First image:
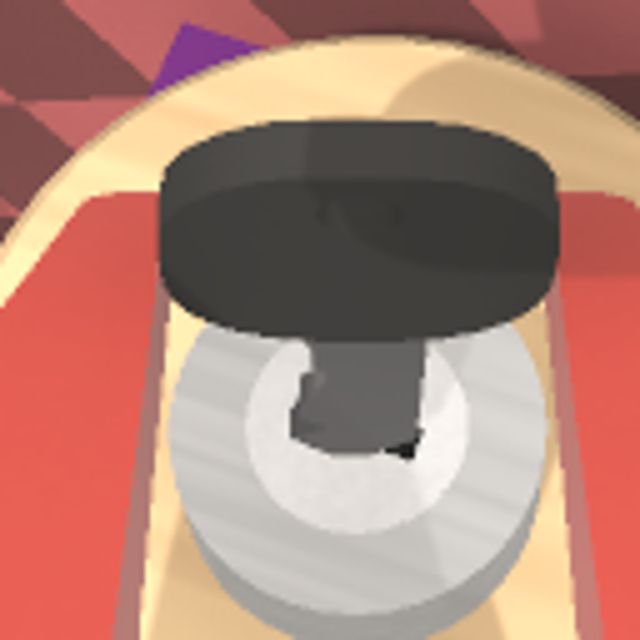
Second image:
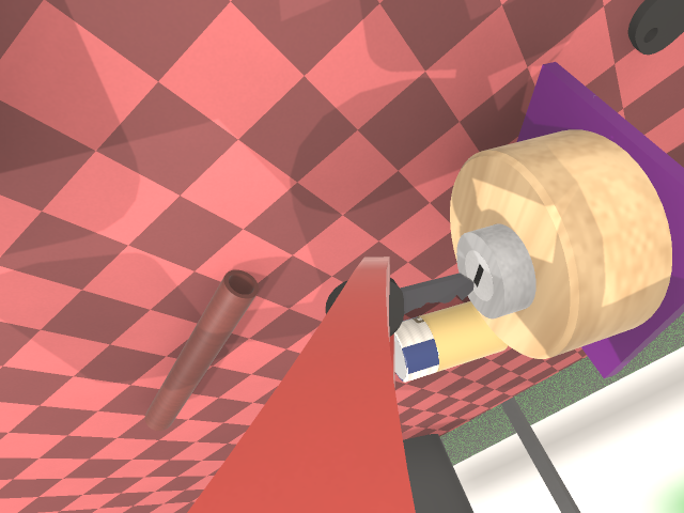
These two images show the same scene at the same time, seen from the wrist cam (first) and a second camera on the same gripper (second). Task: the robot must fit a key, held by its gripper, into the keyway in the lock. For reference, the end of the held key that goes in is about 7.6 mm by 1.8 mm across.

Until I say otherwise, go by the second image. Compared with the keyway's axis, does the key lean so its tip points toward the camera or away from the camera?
Away
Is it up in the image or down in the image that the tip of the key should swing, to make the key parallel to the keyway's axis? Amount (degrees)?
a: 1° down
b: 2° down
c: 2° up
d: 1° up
c
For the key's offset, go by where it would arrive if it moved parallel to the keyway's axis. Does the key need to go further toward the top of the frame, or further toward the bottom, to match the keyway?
Further toward the top
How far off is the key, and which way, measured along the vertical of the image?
2 mm toward the bottom
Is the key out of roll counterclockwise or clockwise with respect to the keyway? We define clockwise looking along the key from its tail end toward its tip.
Counterclockwise
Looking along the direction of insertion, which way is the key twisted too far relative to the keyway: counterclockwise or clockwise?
counterclockwise
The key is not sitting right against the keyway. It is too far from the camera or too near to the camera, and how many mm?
Too near to the camera, by 1 mm.
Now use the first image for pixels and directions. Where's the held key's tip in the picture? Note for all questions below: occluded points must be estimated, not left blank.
(350, 440)
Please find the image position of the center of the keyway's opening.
(356, 423)
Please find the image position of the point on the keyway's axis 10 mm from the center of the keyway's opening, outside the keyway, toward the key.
(350, 364)
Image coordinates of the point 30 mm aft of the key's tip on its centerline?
(358, 224)
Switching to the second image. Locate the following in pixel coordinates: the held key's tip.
(471, 284)
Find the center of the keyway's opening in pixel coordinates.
(478, 275)
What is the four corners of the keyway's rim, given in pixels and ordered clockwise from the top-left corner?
(479, 263), (484, 269), (477, 287), (473, 281)
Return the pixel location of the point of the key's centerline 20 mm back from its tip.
(398, 303)
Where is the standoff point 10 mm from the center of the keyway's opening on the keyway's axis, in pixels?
(443, 286)
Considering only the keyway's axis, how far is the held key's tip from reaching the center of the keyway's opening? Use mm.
3 mm
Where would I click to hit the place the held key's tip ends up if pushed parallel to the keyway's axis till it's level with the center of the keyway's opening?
(483, 280)
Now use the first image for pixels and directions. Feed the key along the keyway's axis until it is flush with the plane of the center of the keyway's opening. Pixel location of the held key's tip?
(352, 458)
